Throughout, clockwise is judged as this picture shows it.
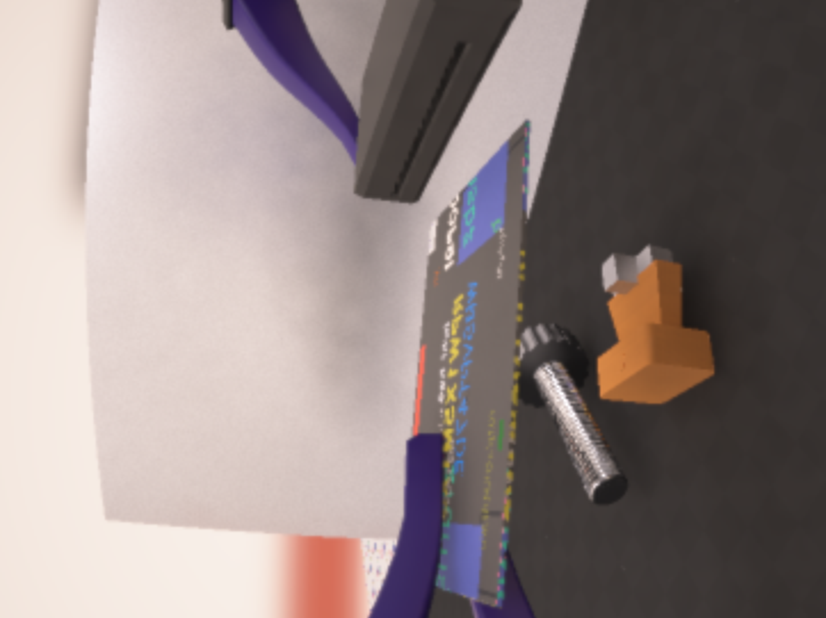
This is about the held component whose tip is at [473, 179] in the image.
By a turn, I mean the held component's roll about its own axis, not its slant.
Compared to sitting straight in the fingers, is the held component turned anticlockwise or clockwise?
clockwise
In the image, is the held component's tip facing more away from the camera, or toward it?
away
